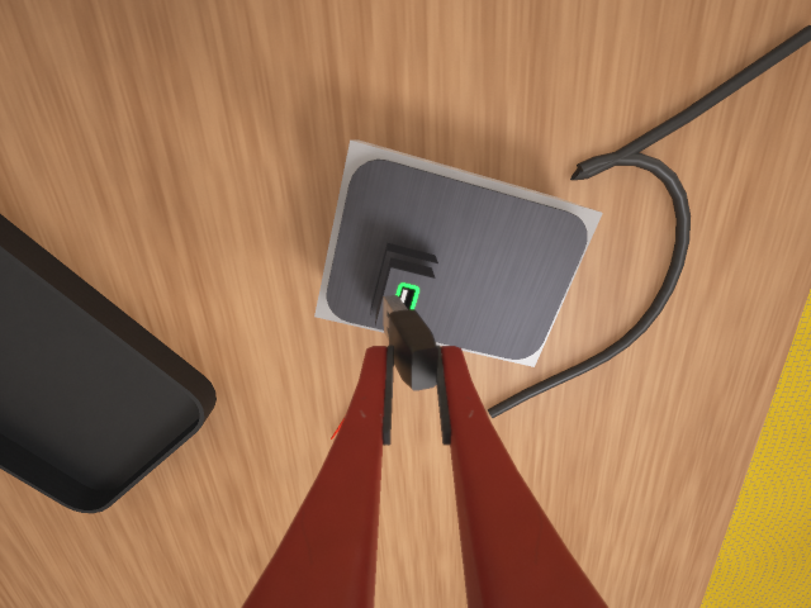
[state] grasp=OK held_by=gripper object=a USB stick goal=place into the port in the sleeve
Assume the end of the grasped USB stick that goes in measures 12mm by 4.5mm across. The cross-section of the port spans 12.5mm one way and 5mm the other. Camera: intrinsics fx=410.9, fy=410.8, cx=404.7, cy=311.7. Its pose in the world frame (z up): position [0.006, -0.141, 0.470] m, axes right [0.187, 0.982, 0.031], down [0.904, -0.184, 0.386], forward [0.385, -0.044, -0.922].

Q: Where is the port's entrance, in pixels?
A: [404, 304]

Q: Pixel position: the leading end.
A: [390, 313]

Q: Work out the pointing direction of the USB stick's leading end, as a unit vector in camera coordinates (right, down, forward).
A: [-0.29, -0.43, 0.85]

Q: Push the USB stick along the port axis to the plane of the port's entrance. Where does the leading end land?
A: [390, 292]

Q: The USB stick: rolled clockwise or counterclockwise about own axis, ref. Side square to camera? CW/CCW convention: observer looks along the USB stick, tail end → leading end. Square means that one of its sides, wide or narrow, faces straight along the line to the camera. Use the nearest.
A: clockwise

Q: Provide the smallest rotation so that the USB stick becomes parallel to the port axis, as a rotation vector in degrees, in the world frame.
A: [14, -7, 0]

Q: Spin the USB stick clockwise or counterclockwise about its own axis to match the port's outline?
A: clockwise

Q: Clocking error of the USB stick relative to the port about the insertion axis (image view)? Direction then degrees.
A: CCW 15.2 deg

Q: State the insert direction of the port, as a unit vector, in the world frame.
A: [0.00, 0.00, -1.00]

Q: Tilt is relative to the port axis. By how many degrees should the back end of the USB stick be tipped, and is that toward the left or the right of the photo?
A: 15.2°, toward the left.

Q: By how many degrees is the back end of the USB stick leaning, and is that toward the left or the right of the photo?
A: 15.2°, toward the right.

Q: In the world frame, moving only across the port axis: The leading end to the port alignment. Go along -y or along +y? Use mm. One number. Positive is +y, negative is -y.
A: 3.8

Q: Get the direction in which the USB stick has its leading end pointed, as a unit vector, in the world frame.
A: [-0.11, -0.25, -0.96]

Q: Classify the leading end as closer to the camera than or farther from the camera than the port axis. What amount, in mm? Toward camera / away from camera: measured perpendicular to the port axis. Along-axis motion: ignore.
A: closer, 4.4 mm

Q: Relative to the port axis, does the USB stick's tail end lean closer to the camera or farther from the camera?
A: farther
